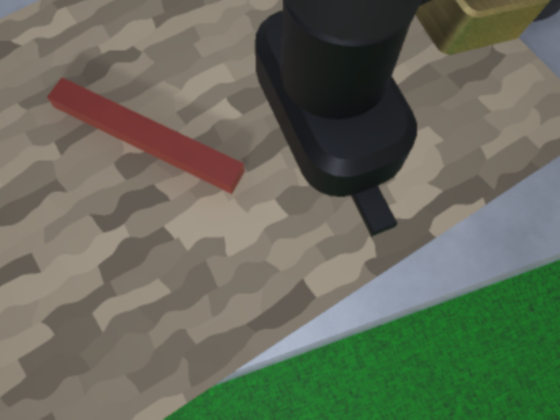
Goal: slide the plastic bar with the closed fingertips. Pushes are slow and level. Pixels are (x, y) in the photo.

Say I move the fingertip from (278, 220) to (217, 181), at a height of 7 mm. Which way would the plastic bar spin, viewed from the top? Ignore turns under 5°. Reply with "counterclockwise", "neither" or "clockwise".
neither
